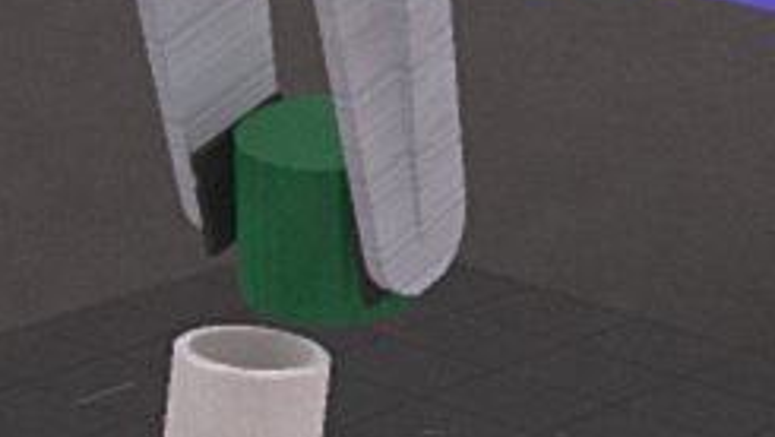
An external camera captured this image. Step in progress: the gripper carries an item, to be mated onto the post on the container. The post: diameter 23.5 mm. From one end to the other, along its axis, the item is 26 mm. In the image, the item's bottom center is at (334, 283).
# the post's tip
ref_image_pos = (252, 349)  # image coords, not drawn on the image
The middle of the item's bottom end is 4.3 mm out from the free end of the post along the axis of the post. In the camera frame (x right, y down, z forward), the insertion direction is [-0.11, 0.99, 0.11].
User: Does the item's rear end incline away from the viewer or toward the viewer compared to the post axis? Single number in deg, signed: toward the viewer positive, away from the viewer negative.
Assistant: 9
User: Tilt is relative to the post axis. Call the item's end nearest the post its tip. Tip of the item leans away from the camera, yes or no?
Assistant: Yes
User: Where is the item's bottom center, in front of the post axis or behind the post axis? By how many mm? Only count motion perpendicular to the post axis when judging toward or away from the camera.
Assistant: Behind, 24.2 mm
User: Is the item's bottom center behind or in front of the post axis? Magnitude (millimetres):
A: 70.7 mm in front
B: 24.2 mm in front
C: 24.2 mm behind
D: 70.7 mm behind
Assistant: C
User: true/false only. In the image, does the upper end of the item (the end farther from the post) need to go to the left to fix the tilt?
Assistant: false
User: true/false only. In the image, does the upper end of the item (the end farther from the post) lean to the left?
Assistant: true
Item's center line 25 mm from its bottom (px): (329, 134)
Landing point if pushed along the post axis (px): (331, 310)
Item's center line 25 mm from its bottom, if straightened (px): (352, 127)
